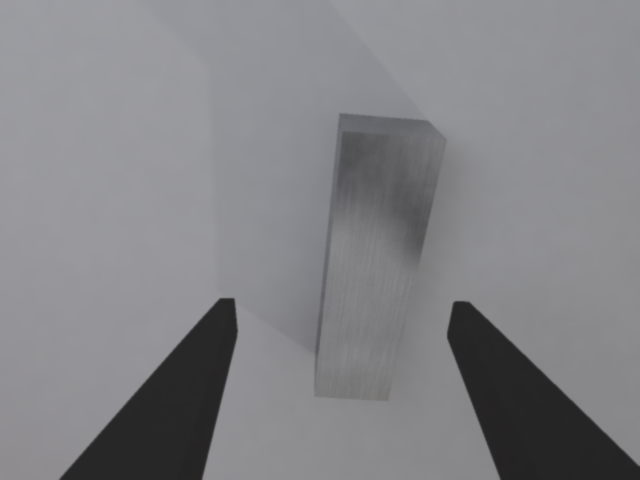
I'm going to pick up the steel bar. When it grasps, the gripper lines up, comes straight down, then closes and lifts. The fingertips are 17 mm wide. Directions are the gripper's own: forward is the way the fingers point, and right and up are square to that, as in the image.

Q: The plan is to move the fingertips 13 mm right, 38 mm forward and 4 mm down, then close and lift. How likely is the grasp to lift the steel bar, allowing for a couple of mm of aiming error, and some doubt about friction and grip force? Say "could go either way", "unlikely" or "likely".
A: likely
